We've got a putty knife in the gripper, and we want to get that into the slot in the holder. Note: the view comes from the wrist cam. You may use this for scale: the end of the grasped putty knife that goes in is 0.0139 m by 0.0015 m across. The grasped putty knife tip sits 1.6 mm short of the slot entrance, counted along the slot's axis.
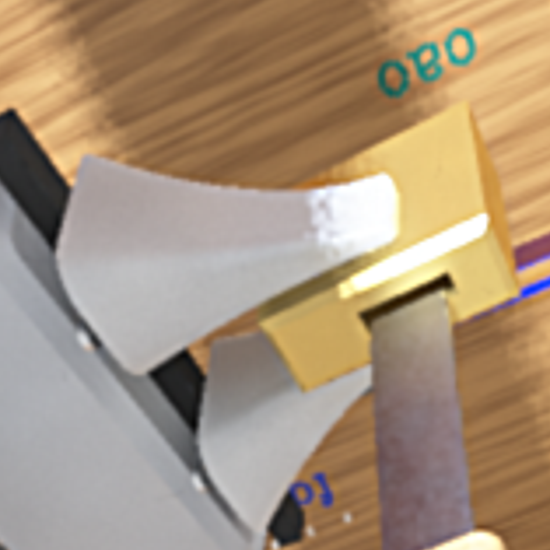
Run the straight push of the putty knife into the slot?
Yes. It's lined up and straight, so slide it straight in.

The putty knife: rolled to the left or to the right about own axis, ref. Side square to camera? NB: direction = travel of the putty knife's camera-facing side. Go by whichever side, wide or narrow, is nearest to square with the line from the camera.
Left
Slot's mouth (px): (407, 303)
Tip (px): (407, 307)
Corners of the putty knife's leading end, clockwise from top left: (371, 322), (442, 289), (444, 293), (373, 325)
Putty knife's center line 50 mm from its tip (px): (426, 514)
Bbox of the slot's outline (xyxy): [357, 271, 458, 334]
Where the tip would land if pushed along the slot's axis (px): (407, 302)
